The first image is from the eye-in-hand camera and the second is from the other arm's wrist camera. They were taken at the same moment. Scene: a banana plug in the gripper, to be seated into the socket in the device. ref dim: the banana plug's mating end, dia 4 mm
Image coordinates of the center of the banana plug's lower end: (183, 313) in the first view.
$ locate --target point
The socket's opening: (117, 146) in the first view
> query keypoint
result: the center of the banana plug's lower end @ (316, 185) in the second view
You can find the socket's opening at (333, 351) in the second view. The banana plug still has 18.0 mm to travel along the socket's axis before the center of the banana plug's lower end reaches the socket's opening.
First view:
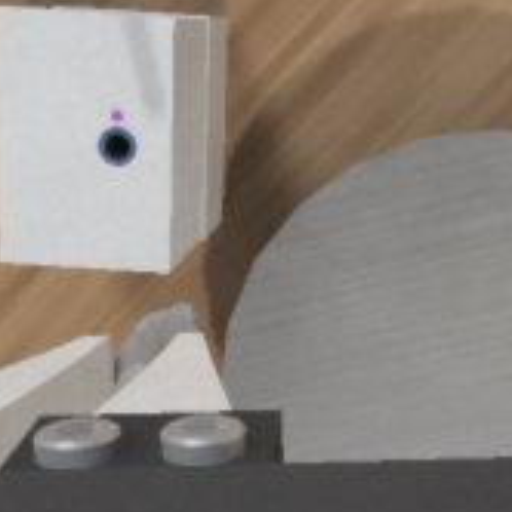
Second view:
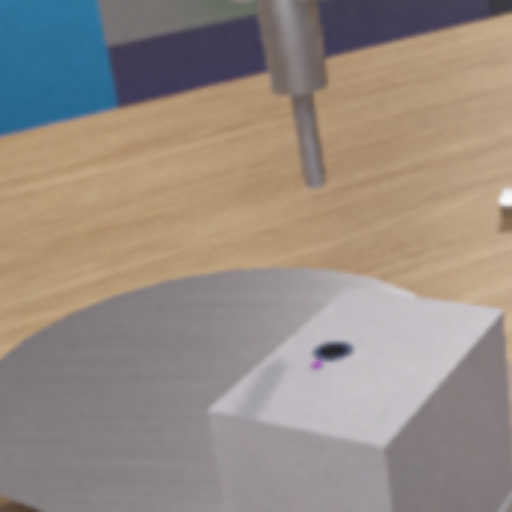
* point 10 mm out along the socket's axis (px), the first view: (103, 152)
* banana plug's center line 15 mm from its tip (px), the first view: (169, 337)
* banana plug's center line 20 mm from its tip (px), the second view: (298, 76)
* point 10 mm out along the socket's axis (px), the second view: (326, 295)
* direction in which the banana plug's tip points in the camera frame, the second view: [0.13, 0.92, 0.36]
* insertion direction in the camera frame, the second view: [0.09, 0.92, 0.38]
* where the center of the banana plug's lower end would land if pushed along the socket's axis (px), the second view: (327, 277)
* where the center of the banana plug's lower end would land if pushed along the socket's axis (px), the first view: (201, 289)
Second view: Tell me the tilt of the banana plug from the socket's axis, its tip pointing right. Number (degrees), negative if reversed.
2
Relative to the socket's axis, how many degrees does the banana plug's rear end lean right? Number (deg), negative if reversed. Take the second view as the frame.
-2
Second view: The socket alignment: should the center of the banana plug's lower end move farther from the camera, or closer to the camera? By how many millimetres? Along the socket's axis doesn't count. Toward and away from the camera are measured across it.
28 mm closer
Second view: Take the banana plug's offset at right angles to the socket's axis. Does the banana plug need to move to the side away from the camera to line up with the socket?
No
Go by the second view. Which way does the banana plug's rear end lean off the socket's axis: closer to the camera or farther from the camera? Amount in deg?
1° farther
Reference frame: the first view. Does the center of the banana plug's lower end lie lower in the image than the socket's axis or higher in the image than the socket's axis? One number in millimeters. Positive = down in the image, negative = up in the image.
25
